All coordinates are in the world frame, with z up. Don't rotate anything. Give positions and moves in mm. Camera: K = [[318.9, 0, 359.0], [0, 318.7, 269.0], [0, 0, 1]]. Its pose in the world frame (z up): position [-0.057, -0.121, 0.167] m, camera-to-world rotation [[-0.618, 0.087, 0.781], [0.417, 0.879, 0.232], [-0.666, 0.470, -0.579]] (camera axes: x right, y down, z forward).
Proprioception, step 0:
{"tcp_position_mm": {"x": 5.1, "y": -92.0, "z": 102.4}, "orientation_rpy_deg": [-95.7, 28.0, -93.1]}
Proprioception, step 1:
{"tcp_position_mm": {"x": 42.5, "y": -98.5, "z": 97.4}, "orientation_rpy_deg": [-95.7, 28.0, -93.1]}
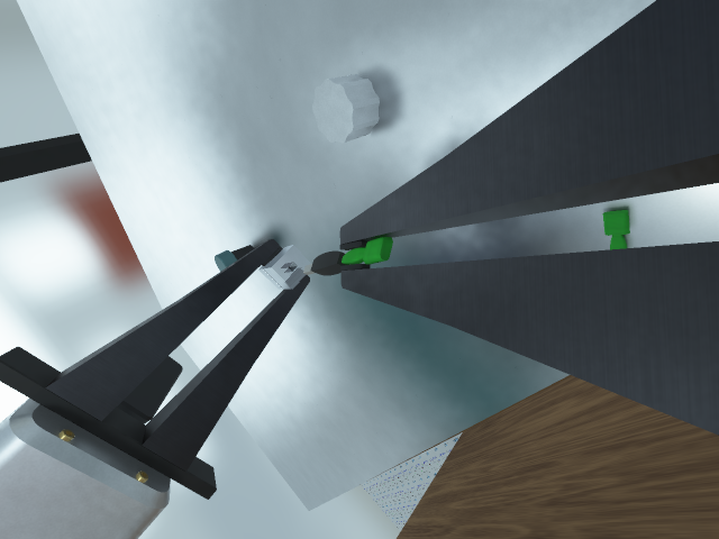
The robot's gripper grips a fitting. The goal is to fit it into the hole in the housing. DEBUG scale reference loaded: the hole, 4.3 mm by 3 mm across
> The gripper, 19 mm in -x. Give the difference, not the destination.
{"x": -19.0, "y": 0.0, "z": 0.0}

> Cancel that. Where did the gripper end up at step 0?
{"x": 5.1, "y": -92.0, "z": 102.4}

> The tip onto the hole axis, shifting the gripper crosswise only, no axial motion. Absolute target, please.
{"x": 42.5, "y": -101.1, "z": 97.0}
